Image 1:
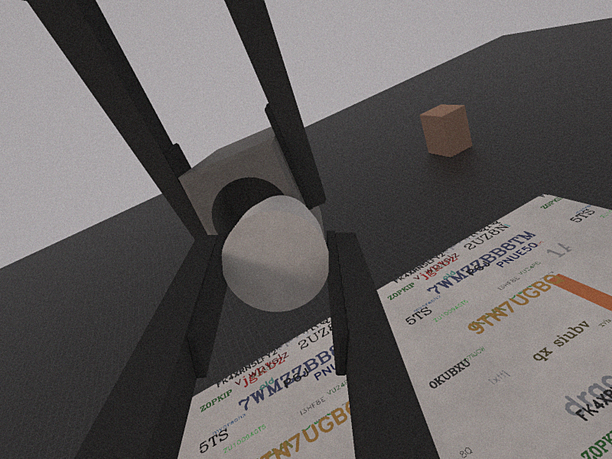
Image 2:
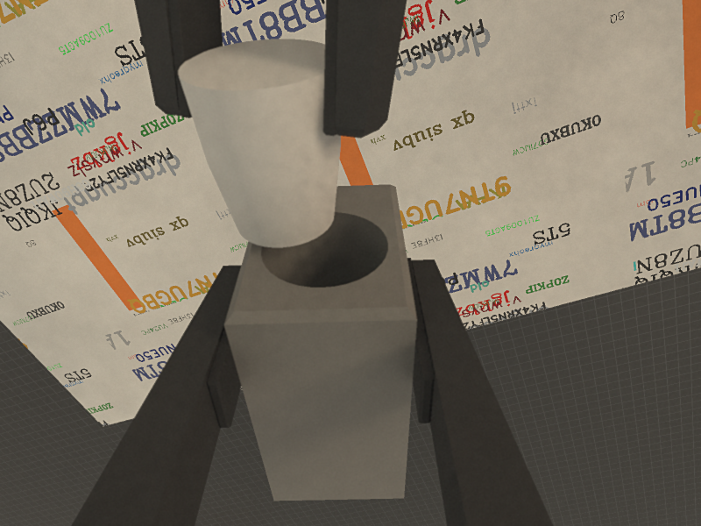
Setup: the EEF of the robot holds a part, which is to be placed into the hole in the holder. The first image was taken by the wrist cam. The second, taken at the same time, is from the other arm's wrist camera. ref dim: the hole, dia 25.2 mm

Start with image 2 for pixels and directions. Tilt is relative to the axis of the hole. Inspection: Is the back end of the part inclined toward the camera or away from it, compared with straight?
The back end is inclined 2° toward the camera.

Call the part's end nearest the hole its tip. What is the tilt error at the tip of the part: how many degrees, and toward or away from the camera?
2° away from the camera

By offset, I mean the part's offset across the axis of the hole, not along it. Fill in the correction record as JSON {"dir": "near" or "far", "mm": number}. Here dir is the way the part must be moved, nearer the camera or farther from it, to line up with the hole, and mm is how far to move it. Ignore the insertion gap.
{"dir": "near", "mm": 6.8}

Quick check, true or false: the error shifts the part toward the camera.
False

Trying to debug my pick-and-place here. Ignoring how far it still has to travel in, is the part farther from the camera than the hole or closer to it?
Farther

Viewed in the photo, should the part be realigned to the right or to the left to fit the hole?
Right

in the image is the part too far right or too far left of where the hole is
too far left
